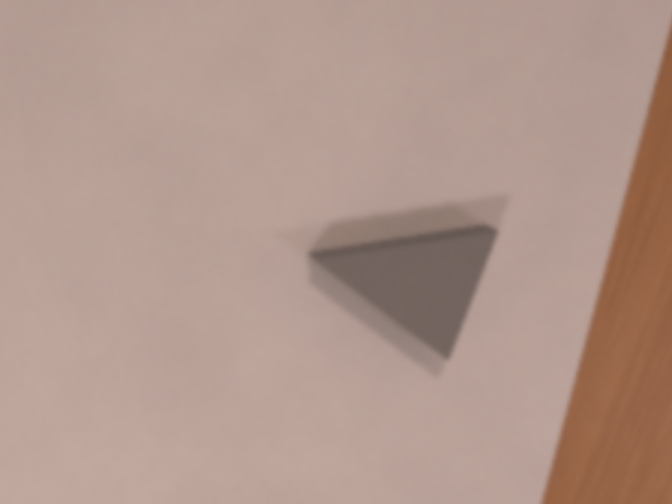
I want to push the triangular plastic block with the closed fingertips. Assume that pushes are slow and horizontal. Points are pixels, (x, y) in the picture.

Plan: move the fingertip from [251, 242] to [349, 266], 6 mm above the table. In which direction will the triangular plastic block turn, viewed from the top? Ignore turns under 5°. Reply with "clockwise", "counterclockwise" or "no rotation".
no rotation
